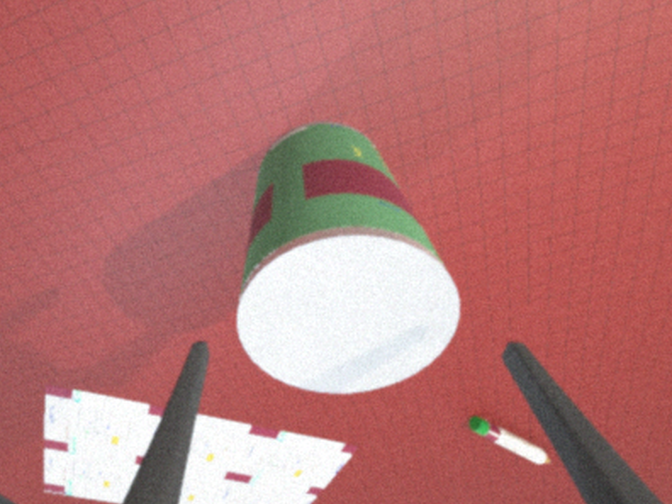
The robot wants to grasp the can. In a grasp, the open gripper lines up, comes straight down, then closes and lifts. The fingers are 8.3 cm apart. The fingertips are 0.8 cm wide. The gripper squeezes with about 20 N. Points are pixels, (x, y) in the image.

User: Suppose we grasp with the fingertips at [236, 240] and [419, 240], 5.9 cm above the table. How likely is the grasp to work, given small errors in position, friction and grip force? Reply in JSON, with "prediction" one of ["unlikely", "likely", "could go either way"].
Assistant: {"prediction": "likely"}
